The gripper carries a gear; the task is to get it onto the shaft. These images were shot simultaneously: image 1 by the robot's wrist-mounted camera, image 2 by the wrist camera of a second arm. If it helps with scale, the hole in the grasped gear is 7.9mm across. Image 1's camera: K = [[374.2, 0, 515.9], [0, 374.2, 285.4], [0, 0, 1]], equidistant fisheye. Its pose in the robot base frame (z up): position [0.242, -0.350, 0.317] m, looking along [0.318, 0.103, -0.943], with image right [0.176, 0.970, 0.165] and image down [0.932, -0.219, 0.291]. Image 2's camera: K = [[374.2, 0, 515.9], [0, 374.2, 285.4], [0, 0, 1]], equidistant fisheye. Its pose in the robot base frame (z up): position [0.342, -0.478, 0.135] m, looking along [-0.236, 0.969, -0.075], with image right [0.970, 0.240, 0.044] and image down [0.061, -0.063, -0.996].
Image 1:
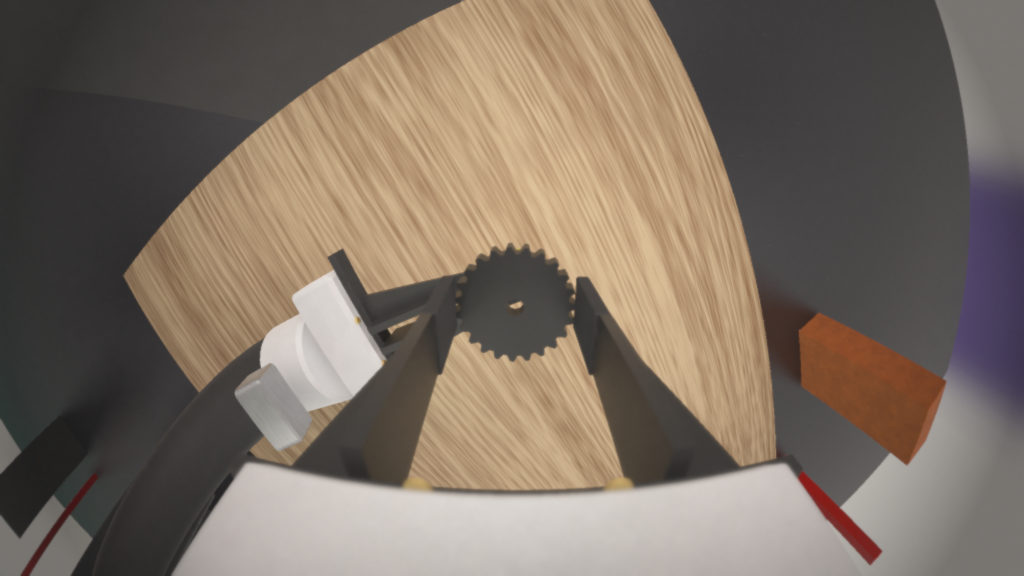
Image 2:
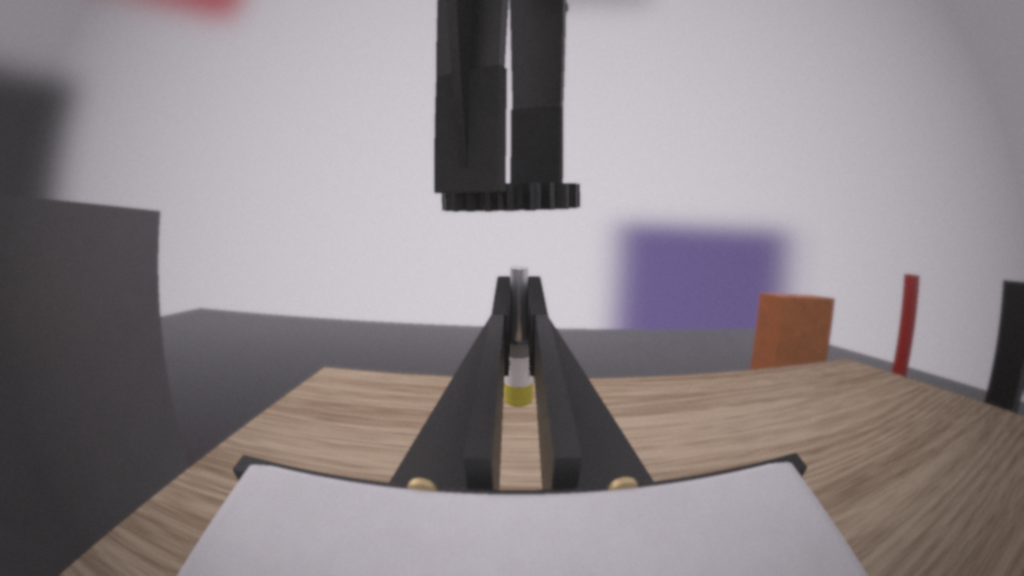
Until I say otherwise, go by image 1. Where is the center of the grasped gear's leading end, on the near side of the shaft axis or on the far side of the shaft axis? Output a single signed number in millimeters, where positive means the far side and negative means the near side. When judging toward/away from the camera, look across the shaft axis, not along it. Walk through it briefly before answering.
Image 1: leading end at (515, 300), shaft at (521, 287)
Image 2: leading end at (511, 207), shaft at (519, 267)
Let g be the gap along the axis, d the offset away from image 1's camera, and s the offset to the right in image 1
s ≈ -3.1 mm
In image 1 it looks 5.9 mm out along the axis: 0.33 g + 0.94 d + 0.02 s = 5.9
In image 2 it looks 24.0 mm out along the axis: 0.98 g - 0.07 d + 0.17 s = 24.0
Solving: g = 24.9 mm, d = -2.4 mm
Answer: -2.4
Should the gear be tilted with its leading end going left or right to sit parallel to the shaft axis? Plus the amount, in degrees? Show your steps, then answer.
Leading end at (515, 300)
10 mm back along its center line: (514, 308)
If it were straight, that would be at (515, 308)
The difference has a component of 0.6 px left
At about 2.27 px/mm, that's 0.6 / 2.27 = 0.3 mm
Its back end leans asin(0.3 / 10) = 2° that way, so its leading end points right
Answer: 2° left
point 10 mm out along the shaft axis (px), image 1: (521, 294)
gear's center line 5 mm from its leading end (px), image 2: (510, 195)
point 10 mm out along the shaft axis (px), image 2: (519, 243)
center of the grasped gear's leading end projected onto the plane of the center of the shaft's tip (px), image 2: (511, 268)
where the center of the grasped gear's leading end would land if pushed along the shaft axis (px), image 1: (515, 283)
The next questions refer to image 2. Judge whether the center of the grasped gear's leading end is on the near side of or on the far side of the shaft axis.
near side
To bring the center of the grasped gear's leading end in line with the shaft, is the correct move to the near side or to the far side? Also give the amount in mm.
2.0 mm to the far side
